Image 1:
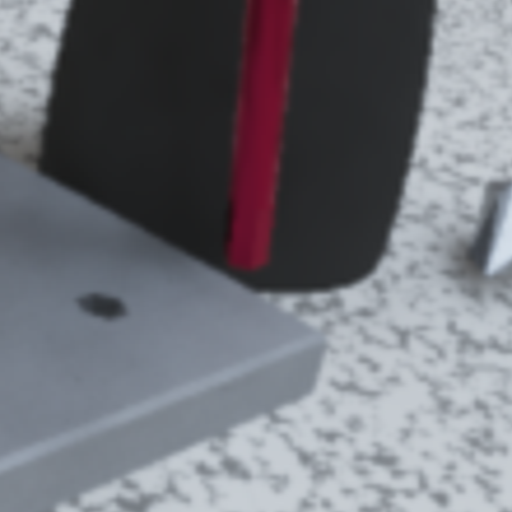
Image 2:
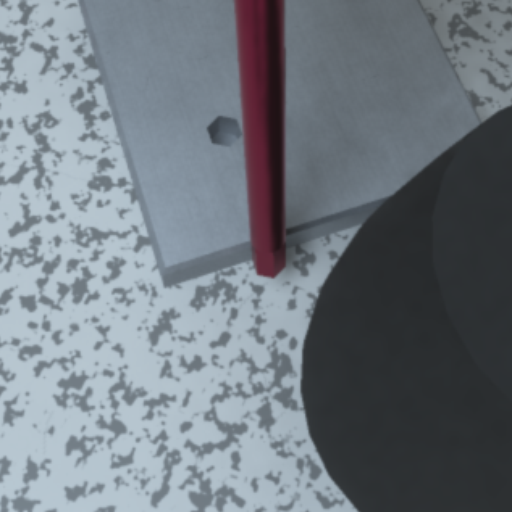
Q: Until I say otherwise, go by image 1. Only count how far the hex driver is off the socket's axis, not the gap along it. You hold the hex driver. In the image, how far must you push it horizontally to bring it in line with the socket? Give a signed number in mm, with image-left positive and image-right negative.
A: +16.6 mm

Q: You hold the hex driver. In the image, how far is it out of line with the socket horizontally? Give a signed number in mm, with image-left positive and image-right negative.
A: -16.6 mm

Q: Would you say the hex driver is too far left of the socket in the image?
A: No

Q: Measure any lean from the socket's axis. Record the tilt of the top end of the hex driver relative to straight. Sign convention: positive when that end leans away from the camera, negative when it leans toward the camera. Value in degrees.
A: -10°

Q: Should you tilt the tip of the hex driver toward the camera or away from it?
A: toward

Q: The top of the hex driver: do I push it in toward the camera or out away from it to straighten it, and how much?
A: Out away from the camera, 10 degrees

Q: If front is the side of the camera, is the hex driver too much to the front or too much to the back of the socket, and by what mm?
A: Too much to the back, 22.5 mm.

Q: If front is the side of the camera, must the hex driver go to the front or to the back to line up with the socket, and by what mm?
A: To the front, 22.5 mm.

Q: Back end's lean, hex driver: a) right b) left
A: b

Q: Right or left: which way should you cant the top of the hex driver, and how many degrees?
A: Right, 6 degrees
